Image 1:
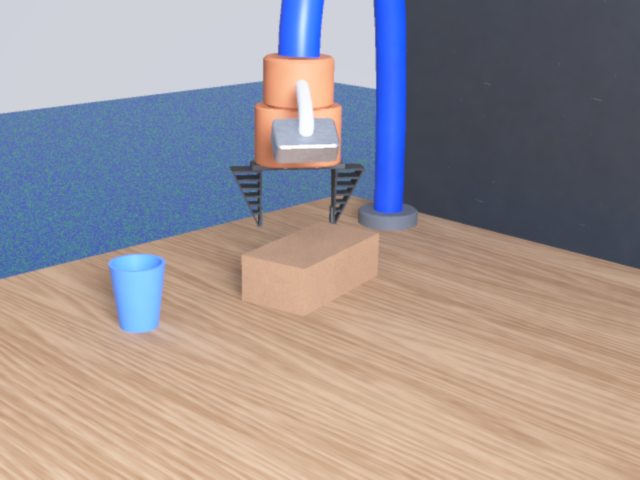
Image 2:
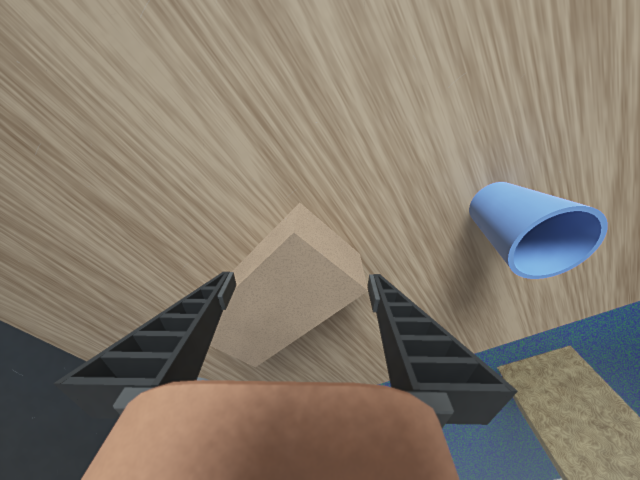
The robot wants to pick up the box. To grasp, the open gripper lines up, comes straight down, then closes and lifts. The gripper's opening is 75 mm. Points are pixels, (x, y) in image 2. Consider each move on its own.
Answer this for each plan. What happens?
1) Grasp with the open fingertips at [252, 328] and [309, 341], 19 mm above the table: A finger hits the box on the way in.
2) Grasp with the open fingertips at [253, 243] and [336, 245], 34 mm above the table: It slips out as the fingers close.
